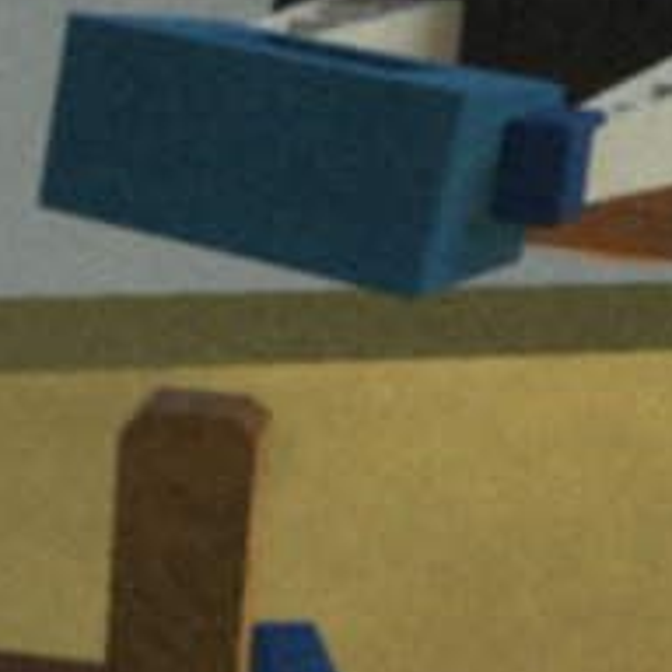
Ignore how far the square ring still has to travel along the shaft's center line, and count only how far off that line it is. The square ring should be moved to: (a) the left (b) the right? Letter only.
a
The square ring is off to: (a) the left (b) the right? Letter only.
b
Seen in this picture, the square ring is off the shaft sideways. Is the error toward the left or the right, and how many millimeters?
Toward the right, 7.1 mm
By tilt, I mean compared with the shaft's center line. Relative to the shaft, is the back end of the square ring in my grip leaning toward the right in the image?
Yes
